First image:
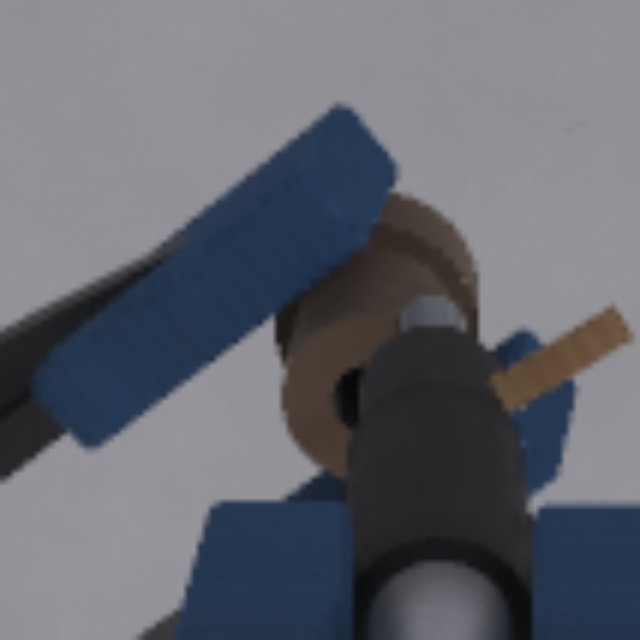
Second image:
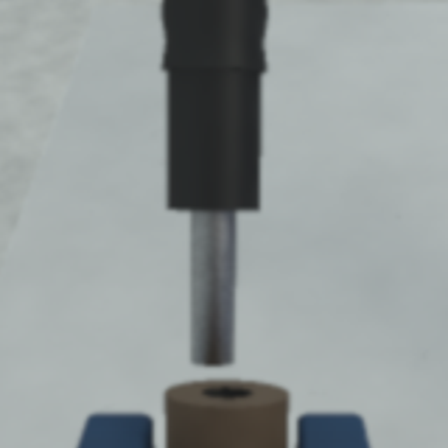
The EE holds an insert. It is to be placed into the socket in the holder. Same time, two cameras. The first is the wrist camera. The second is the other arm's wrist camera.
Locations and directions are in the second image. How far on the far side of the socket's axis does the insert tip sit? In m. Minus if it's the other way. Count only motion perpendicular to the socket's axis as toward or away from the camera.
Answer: +0.0063

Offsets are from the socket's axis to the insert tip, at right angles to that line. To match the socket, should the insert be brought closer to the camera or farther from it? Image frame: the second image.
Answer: Closer

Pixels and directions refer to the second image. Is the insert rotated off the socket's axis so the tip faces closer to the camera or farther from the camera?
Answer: closer

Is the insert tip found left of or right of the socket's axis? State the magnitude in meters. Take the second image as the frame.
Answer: 0.0013 m left
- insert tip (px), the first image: (431, 327)
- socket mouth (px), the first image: (368, 400)
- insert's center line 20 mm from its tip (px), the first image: (434, 433)
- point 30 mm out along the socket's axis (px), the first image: (347, 594)
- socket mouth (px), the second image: (227, 392)
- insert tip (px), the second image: (212, 362)
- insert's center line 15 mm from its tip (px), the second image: (213, 194)
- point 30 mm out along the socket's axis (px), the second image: (232, 23)
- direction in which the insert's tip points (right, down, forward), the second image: [-0.02, 0.97, 0.26]
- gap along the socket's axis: 0.0014 m
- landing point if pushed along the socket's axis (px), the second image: (212, 377)
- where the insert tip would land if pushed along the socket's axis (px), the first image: (431, 320)

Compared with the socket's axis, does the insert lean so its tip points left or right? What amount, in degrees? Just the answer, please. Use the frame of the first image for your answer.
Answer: 1° left

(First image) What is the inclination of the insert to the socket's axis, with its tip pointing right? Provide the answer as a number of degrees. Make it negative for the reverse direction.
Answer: -1
